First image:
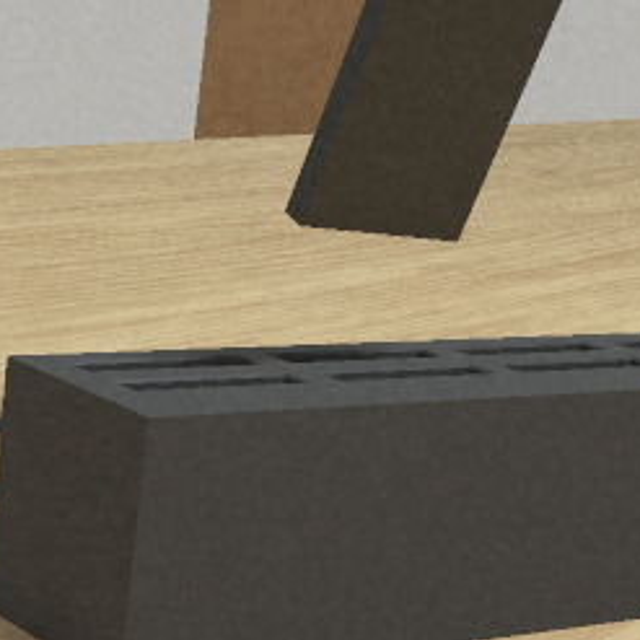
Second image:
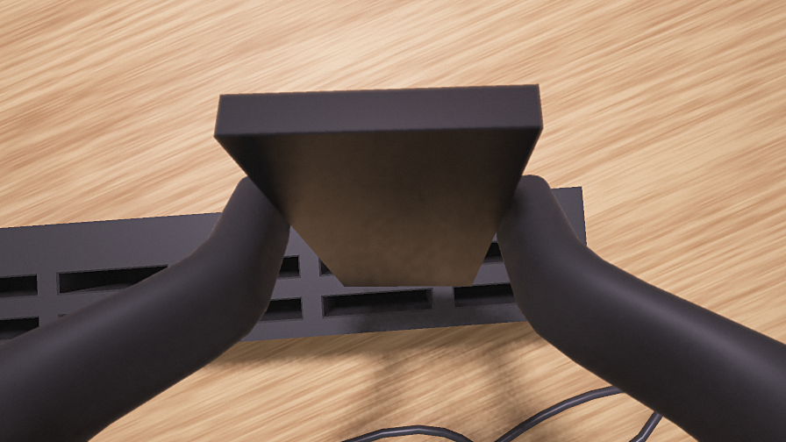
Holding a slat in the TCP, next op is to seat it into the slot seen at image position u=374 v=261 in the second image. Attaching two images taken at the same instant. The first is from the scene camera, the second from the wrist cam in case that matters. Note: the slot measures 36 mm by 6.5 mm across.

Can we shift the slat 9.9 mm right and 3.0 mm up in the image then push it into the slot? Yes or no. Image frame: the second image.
No. That move goes the wrong way. Tilt the slat's tail end 4.0° right and 17.2° down in the image, pivoting on its tip. Twist it 4.1° counterclockwise, as seen from its tail end. Move the slat 9.9 mm left and 3.0 mm up in the image. Then guide it straight in.
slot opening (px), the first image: (406, 372)
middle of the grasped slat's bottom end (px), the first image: (372, 227)
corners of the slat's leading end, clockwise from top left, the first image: (284, 212), (441, 228), (457, 242), (299, 226)
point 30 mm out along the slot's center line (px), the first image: (432, 204)
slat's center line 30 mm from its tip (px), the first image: (438, 66)
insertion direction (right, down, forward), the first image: [-0.09, 0.94, 0.33]
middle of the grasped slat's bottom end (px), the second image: (407, 277)
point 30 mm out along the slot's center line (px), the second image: (370, 267)
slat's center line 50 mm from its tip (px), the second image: (395, 216)
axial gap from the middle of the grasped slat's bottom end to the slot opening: 25.3 mm
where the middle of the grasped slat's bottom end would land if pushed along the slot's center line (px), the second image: (404, 270)
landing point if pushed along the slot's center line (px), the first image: (352, 369)
